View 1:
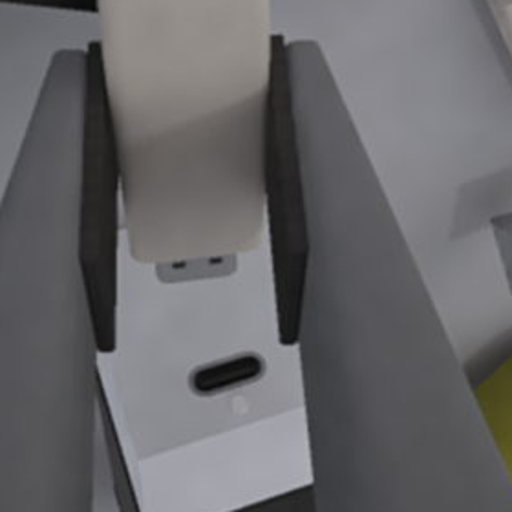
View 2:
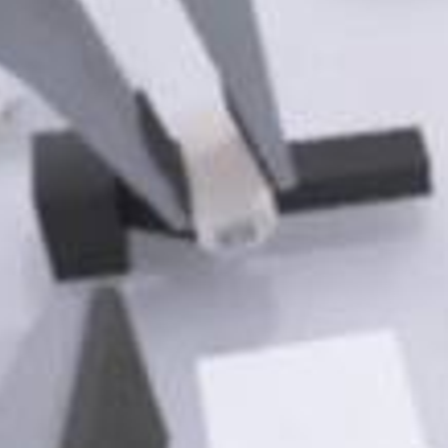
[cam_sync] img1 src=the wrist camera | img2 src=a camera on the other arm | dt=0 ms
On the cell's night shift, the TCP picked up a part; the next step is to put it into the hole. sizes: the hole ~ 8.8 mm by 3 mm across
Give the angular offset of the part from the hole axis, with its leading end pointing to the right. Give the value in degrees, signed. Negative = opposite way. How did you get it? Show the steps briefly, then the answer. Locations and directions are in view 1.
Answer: Leading end at [196, 271]
30 mm back along its center line: [185, 64]
If it were straight, that would be at [193, 75]
The difference has a component of 7.6 px to the left
At about 12.42 px/mm, that's 7.6 / 12.42 = 0.6 mm
Its back end leans asin(0.6 / 30) = 1° that way, so its leading end points to the right
Answer: +1
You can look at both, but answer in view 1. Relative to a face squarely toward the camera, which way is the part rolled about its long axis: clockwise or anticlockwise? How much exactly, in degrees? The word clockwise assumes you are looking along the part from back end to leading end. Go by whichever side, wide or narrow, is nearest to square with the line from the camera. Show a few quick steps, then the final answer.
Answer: Across its leading end, its midline runs from [156, 276] to [236, 266]
Square to the camera, that would run from [156, 273] to [236, 269]
So it's rolled about 5° anticlockwise
Answer: anticlockwise, 5 deg
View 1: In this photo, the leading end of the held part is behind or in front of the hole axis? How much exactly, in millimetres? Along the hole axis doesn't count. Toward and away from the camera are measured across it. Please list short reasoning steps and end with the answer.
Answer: View 1: leading end at [196, 271], hole at [227, 373]
View 2: leading end at [242, 254], hole at [293, 377]
Let g be the gap along the axis, d the offset away from view 1's camera, and s the offset to the right in view 1
s ≈ -3.5 mm
In view 1 it looks 10.0 mm out along the axis: 0.43 g + 0.9 d + 0.03 s = 10.0
In view 2 it looks 21.5 mm out along the axis: 0.73 g - 0.66 d + 0.19 s = 21.5
Solving: g = 28.3 mm, d = -2.3 mm
Answer: in front, 2.3 mm
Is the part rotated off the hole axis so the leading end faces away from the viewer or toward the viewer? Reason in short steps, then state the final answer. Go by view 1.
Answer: Leading end at [196, 271]
30 mm back along its center line: [185, 64]
If it were straight, that would be at [193, 75]
The difference has a component of 11.9 px away from the viewer
At about 9.25 px/mm, that's 11.9 / 9.25 = 1.3 mm
Its back end leans asin(1.3 / 30) = 2° that way, so its leading end points toward the viewer
Answer: toward
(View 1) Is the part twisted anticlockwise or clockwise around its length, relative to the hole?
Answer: clockwise
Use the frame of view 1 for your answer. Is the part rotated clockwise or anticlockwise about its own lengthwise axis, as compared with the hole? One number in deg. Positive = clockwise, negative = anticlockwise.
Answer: +11
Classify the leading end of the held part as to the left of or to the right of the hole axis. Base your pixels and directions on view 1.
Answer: left
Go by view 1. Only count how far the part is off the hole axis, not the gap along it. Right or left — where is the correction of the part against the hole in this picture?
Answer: Right
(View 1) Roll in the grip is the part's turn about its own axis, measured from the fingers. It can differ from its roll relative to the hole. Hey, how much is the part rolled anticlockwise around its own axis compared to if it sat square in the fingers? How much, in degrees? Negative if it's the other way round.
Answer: +5
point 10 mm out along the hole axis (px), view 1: [228, 335]
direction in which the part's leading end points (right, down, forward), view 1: [0.03, 0.67, 0.74]
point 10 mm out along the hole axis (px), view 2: [283, 332]
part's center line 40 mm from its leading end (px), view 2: [214, 117]
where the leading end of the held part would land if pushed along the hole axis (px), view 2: [265, 377]
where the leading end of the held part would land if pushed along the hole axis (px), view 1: [198, 391]
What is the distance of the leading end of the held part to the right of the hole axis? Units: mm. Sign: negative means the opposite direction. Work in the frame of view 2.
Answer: -4.0
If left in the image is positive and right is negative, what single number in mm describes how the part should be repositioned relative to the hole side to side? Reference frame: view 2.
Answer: -4.0 mm
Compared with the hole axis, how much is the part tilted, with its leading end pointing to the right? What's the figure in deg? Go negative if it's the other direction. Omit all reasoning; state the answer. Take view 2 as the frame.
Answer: 0
